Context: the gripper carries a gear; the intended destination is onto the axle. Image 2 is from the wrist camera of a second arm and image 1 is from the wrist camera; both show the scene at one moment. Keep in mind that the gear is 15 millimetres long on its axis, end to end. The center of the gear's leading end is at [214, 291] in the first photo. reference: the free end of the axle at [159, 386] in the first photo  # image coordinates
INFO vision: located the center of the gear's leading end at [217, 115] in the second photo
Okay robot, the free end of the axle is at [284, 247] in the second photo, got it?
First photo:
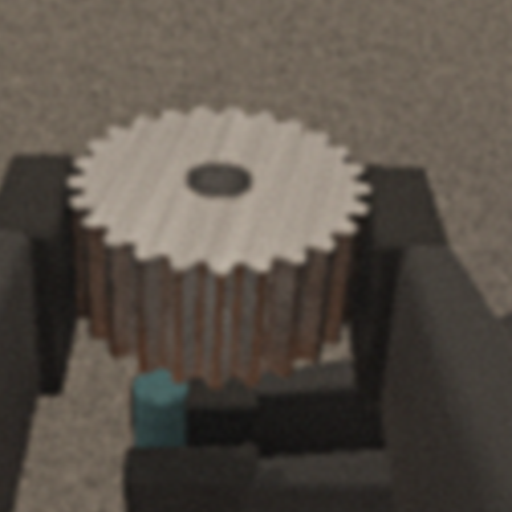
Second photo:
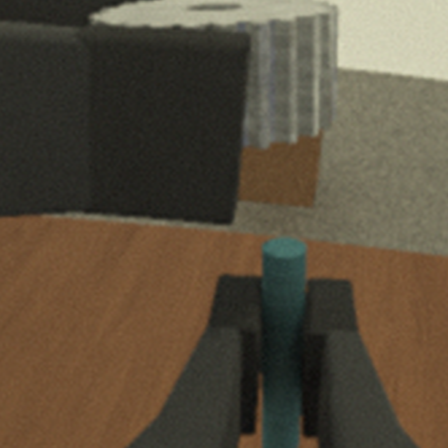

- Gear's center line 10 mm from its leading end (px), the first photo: [217, 217]
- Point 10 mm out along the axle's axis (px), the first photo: [160, 327]
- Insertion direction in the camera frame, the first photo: [-0.03, 0.82, 0.57]
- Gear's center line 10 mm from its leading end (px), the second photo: [214, 42]
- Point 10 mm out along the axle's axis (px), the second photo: [285, 187]
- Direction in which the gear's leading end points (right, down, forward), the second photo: [0.01, 0.83, 0.56]
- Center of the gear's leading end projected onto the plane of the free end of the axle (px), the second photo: [221, 265]
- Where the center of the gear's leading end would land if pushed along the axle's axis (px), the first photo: [207, 437]
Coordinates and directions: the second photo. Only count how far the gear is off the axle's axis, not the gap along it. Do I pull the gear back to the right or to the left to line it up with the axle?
right
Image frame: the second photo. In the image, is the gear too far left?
Yes
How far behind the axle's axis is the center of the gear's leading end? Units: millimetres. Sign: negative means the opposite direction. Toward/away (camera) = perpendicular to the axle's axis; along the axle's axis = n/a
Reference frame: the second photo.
-5.9
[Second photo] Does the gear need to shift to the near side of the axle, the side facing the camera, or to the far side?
far
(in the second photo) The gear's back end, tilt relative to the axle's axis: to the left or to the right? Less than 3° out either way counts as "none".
none
